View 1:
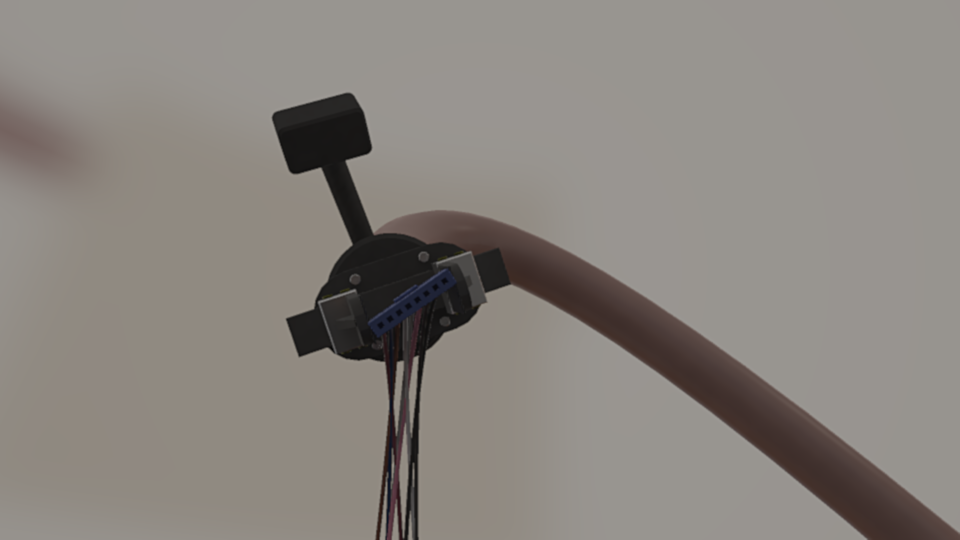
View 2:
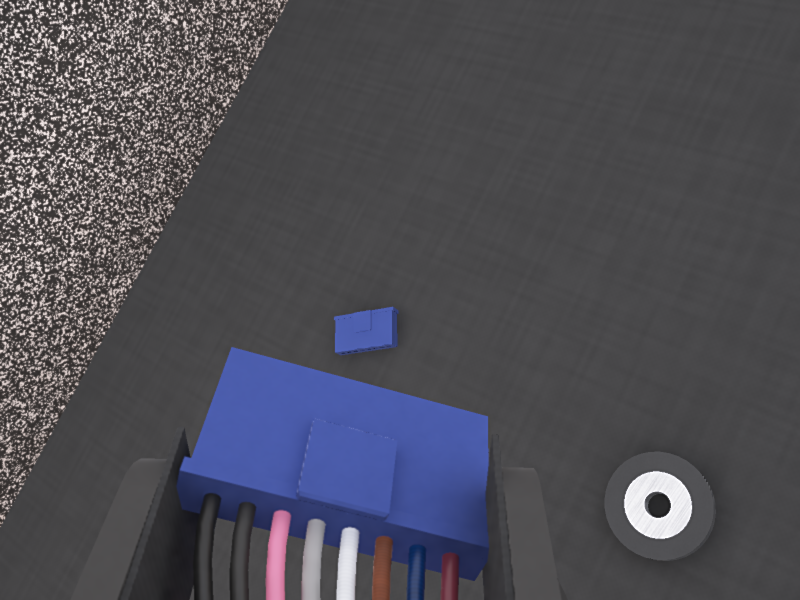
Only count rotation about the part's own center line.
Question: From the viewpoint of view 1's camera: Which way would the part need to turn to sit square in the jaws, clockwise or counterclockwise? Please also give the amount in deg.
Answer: 16° clockwise
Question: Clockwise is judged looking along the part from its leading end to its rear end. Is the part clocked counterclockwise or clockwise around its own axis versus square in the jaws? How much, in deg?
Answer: 16° counterclockwise
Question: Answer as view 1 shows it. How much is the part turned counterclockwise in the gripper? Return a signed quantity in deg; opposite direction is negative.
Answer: 16
